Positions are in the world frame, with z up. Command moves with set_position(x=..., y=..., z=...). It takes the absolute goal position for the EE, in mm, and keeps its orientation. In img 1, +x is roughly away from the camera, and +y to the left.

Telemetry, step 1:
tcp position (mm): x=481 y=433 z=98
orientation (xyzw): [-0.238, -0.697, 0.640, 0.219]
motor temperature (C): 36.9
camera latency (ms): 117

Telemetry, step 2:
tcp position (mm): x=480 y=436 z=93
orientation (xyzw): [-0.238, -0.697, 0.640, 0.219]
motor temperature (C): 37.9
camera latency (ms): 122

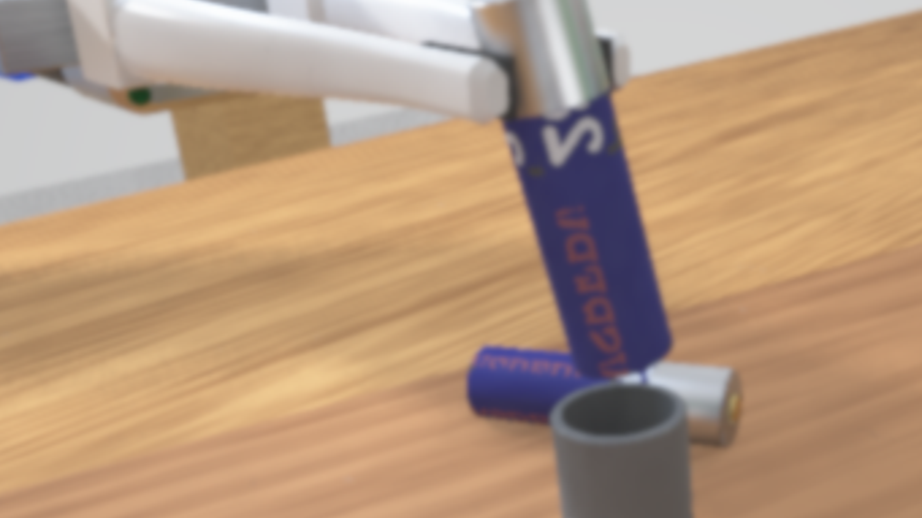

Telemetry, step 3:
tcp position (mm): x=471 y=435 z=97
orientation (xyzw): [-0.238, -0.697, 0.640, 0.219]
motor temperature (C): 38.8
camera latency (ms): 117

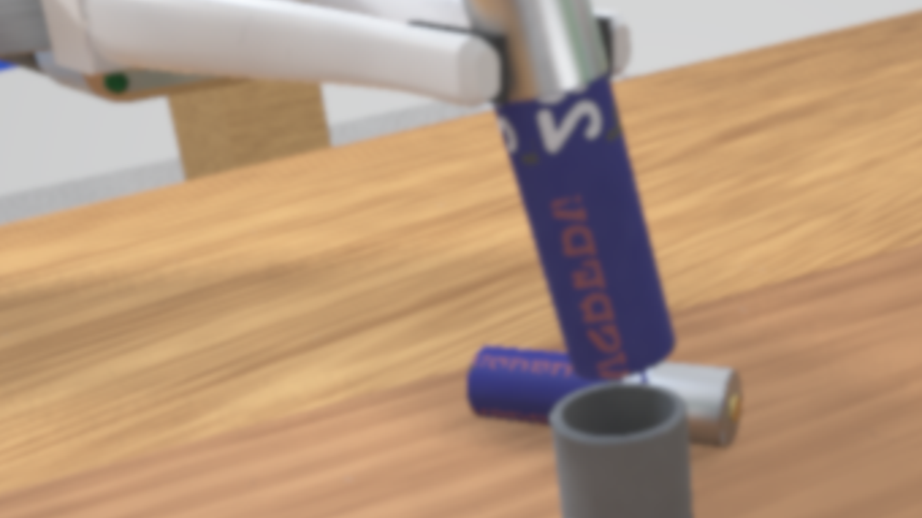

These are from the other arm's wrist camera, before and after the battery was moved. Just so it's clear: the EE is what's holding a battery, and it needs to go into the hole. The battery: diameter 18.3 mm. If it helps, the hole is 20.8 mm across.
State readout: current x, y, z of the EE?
x=471 y=435 z=97

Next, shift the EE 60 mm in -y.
set_position(x=471, y=375, z=97)

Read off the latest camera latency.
117 ms

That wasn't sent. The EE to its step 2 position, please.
set_position(x=480, y=436, z=93)
